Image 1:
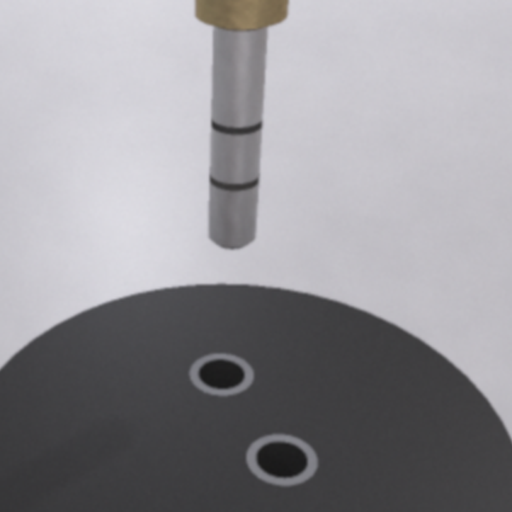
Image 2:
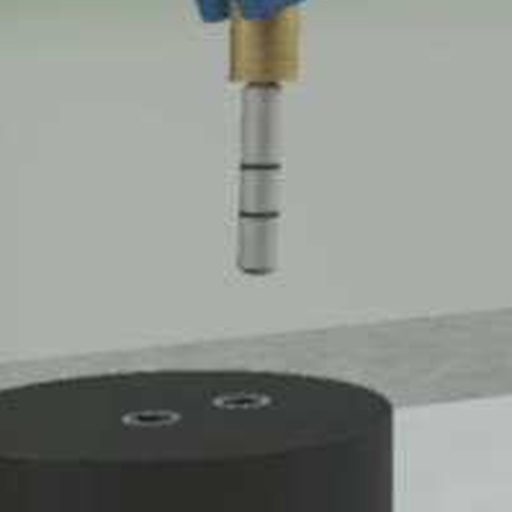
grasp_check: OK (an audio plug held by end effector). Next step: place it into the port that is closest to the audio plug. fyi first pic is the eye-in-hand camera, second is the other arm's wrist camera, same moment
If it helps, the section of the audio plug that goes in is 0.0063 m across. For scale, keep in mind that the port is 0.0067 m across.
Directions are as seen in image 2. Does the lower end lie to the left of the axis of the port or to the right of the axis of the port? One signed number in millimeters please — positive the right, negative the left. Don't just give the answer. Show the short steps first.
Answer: Lower end at [256, 273], port at [241, 401]
Gap along the axis ≈ 20.9 mm
Pushed straight in, it lands at [259, 400]
Its miss has a component of 17.8 px to the right
Scale that way ≈ 6.22 px/mm
Offset = 17.8 / 6.22 = 2.9 mm
Answer: 2.9

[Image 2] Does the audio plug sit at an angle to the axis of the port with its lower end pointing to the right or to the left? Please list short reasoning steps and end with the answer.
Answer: Lower end at [256, 273]
30 mm back along its center line: [262, 81]
If it were straight, that would be at [253, 82]
The difference has a component of 9.4 px to the right
At about 6.51 px/mm, that's 9.4 / 6.51 = 1.4 mm
Its back end leans asin(1.4 / 30) = 3° that way, so its lower end points to the left
Answer: Left

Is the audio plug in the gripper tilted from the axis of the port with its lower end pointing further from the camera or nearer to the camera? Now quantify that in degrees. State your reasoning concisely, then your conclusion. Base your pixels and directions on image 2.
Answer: If it were straight, the audio plug would be seen about 83° from end-on
It's seen about 84° from end-on
Its back end leans 84 - 83 = 1° further from the camera, so its lower end points nearer to the camera
Answer: Nearer, 1°
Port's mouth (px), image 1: [221, 374]
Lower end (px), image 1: [231, 241]
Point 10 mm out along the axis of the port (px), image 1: [224, 318]
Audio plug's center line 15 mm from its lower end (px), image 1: [236, 135]
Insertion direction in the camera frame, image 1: [0.02, 0.79, 0.62]
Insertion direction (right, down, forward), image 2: [0.06, 0.97, 0.24]
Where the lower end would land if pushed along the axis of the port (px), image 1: [225, 361]
